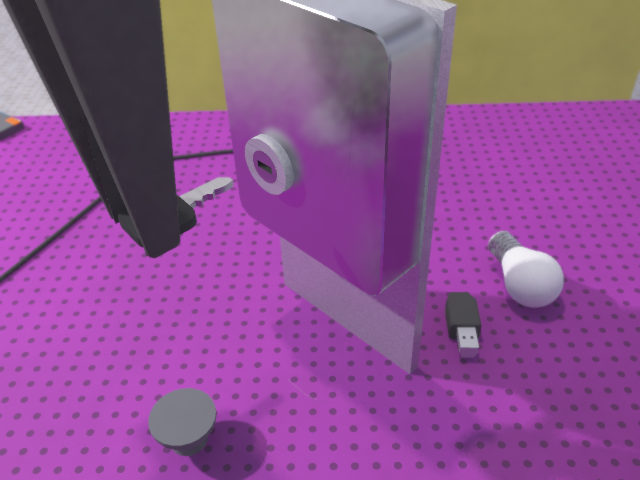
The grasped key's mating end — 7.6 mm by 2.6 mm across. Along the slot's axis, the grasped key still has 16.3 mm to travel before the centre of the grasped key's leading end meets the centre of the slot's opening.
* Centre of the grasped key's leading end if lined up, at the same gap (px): [230, 186]
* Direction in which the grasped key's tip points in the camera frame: [0.77, -0.45, 0.45]
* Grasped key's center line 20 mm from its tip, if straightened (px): [185, 206]
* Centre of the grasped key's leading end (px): [231, 181]
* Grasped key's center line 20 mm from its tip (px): [183, 205]
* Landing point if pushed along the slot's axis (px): [265, 162]
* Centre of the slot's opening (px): [264, 167]
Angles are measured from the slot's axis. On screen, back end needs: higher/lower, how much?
Lower, 2°
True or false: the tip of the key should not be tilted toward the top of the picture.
False
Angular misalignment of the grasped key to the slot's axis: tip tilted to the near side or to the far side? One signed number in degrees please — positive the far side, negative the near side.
-5
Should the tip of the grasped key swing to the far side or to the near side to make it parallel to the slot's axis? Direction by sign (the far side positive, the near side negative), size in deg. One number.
5
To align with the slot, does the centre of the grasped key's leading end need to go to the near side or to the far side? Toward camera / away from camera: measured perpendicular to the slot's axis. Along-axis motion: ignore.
Far side
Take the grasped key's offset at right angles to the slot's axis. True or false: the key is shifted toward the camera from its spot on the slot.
True
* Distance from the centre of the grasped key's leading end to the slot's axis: 2.5 mm
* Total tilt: 5°
